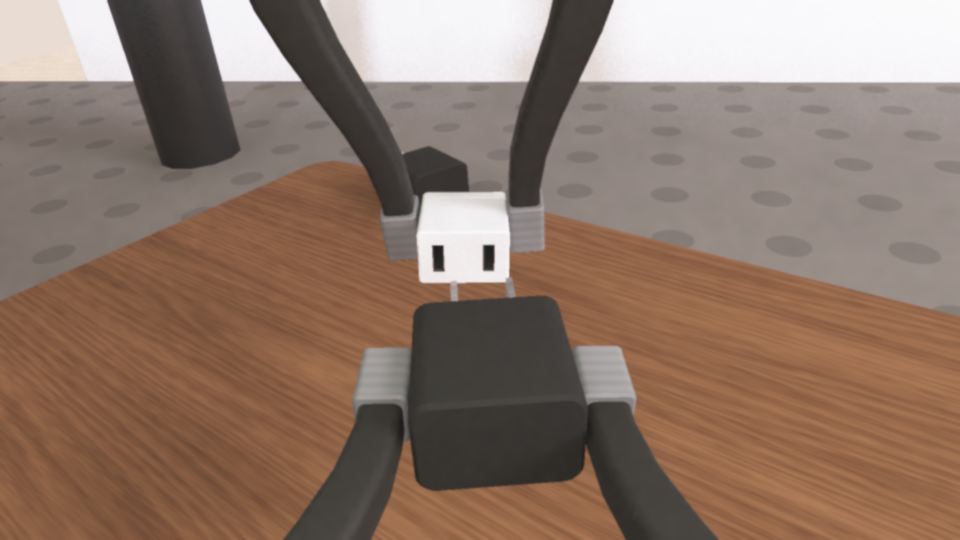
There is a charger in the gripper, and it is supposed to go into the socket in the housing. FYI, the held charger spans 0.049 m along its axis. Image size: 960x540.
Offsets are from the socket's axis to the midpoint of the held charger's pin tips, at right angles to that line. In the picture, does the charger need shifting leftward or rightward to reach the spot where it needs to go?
It needs shifting leftward.
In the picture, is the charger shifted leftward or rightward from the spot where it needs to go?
It's shifted rightward.
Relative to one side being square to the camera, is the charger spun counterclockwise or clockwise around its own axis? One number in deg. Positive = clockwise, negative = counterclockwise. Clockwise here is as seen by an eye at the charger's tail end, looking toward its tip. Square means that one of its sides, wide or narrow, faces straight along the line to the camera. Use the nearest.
3
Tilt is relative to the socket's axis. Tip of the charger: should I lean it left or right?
Right.
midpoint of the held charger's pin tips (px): [481, 289]
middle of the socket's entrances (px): [463, 258]
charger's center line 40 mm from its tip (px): [495, 410]
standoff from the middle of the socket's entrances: 14 mm
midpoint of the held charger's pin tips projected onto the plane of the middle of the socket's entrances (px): [480, 259]
